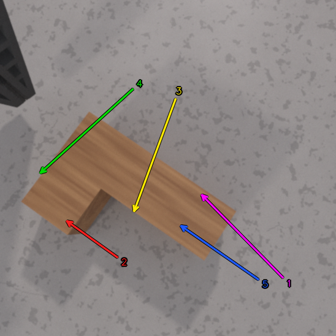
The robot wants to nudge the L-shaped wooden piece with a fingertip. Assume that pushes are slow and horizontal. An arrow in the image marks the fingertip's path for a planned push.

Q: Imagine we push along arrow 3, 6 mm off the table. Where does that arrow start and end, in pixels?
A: From (175, 99) to (134, 210)

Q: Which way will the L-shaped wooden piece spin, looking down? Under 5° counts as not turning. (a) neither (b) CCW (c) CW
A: c
